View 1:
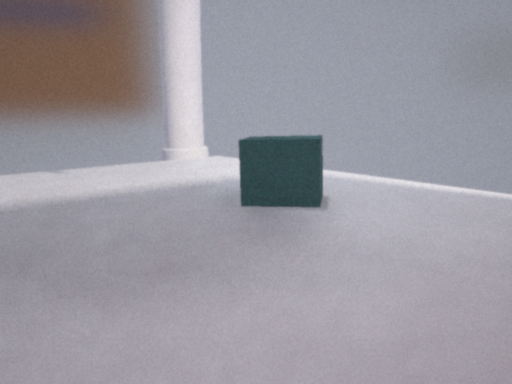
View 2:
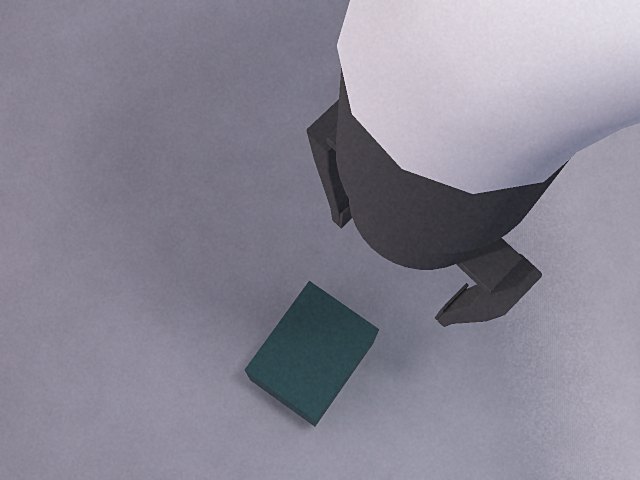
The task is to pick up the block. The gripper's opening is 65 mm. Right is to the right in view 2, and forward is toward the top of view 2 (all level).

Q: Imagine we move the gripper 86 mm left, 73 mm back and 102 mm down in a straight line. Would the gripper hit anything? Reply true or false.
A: false
